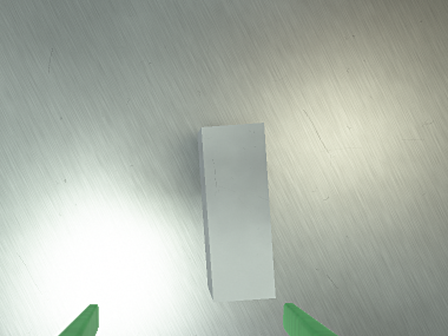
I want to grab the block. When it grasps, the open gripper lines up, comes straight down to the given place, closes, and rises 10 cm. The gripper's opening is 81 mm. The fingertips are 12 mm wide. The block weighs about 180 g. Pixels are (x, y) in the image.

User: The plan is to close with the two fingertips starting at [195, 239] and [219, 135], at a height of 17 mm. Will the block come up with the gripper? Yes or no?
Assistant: No
